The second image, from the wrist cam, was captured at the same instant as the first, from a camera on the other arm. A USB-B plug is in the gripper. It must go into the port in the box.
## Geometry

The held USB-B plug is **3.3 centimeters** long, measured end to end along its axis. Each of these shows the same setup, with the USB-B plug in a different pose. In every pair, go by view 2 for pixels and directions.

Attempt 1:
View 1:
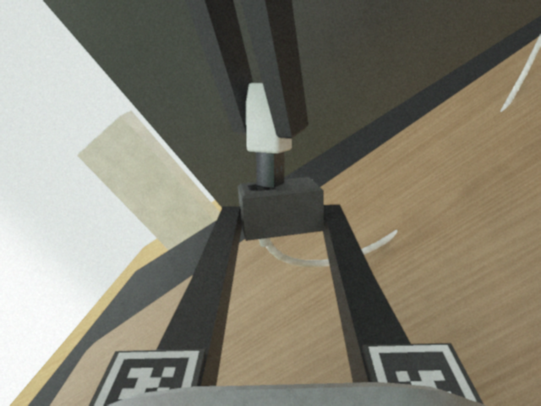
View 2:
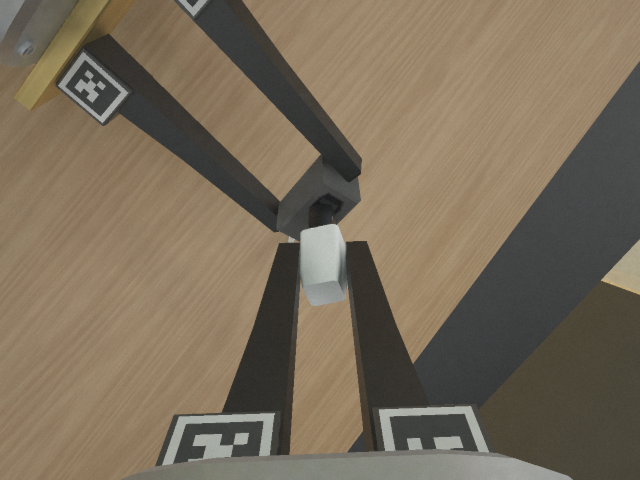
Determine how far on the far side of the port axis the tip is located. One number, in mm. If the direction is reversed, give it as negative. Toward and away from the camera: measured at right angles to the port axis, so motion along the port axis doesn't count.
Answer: 2.4
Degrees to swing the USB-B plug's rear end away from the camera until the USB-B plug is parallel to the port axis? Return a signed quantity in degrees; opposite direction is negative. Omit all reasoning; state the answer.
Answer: -4.2
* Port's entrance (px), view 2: (328, 205)
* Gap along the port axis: 0.5 mm

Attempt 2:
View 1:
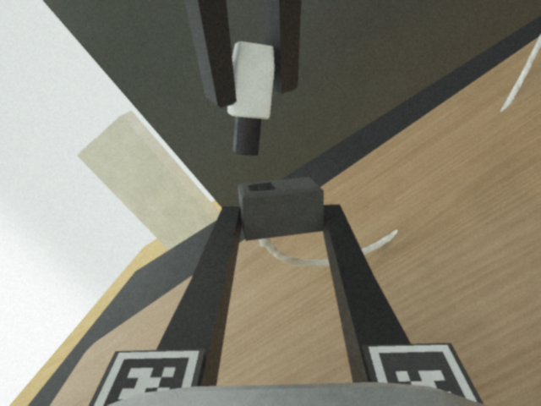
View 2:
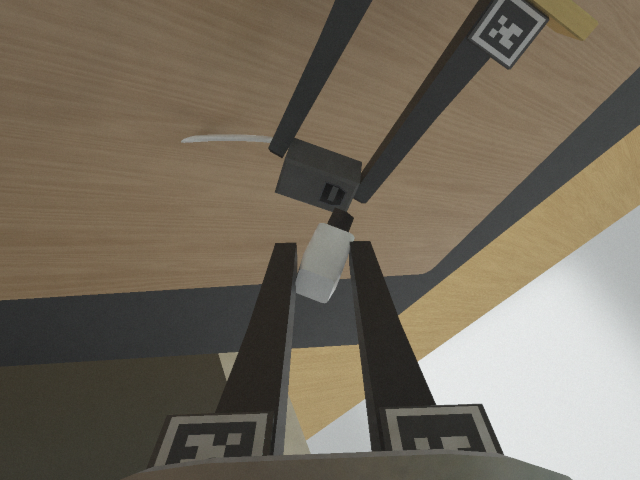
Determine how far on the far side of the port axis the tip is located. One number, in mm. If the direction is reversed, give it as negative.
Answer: 0.7
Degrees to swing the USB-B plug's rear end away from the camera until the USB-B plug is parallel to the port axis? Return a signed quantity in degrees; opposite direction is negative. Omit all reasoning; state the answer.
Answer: 1.4
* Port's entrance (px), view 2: (332, 195)
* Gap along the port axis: 12.3 mm

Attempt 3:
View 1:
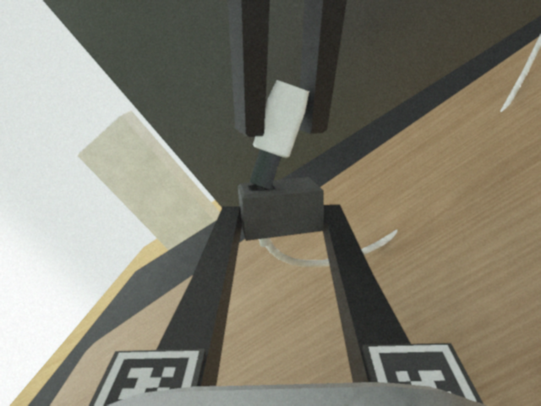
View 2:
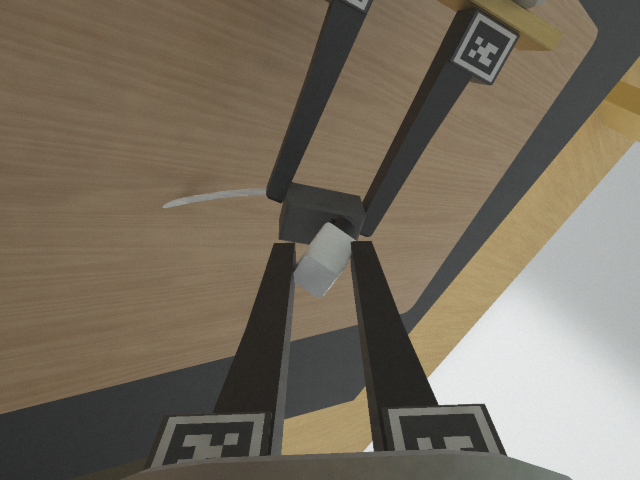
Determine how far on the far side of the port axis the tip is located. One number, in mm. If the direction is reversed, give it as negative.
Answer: -1.9
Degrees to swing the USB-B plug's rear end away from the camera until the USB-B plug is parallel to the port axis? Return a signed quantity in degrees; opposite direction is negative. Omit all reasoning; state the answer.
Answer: 10.9
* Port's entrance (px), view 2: (340, 232)
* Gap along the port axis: 1.7 mm

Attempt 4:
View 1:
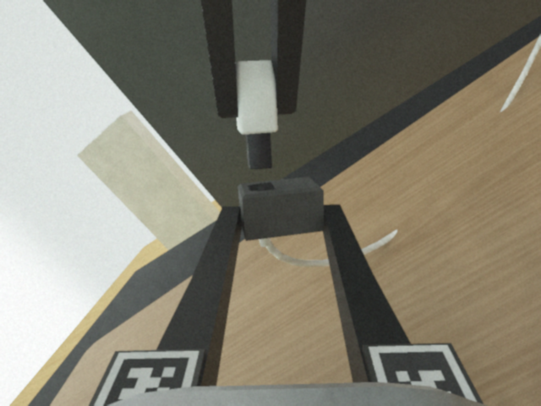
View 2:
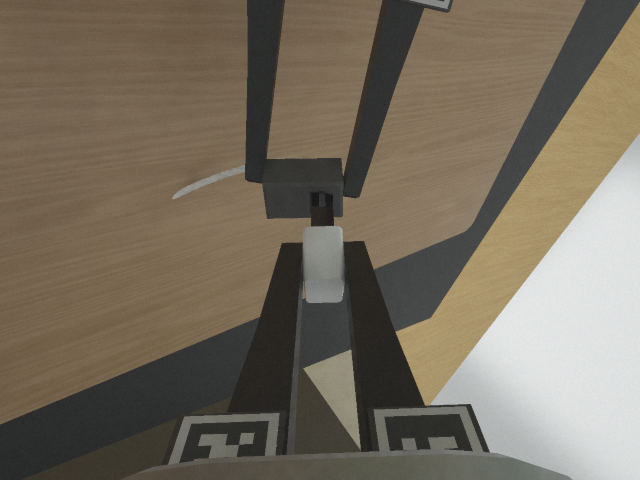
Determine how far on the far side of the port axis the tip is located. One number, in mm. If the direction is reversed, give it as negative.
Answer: 0.0
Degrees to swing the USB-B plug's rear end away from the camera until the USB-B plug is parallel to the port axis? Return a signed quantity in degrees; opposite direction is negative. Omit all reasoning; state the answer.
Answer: 0.0
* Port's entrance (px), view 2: (322, 202)
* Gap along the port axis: 7.2 mm
